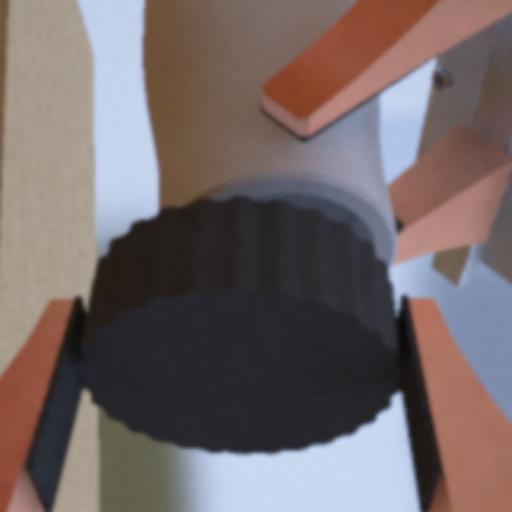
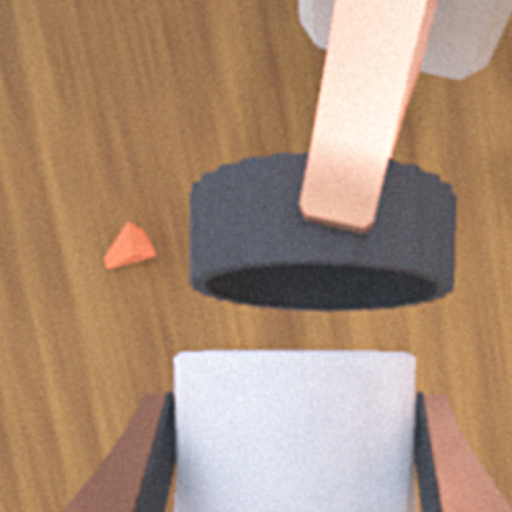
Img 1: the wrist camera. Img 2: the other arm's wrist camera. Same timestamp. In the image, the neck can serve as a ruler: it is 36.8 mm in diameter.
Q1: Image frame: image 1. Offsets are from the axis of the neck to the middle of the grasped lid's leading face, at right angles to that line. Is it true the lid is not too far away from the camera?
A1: Yes
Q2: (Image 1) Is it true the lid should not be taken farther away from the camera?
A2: No
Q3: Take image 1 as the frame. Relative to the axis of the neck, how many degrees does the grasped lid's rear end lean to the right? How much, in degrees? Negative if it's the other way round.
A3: -4
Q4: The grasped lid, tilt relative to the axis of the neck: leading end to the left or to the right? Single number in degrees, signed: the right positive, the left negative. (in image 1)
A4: 4
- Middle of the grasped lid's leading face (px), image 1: (243, 304)
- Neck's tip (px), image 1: (277, 264)
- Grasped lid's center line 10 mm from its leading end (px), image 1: (241, 364)
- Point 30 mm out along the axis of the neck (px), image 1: (293, 441)
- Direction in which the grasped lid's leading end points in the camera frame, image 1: [0.02, -0.85, 0.52]
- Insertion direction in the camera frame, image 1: [-0.05, -0.86, 0.51]
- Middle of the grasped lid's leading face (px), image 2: (322, 291)
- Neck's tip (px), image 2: (295, 353)
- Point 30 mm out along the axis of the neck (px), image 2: (294, 150)
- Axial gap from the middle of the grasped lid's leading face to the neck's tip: 10 mm
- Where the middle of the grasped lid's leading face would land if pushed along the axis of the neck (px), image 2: (322, 354)
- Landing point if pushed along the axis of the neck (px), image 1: (240, 249)
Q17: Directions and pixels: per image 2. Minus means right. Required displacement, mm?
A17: 4 mm
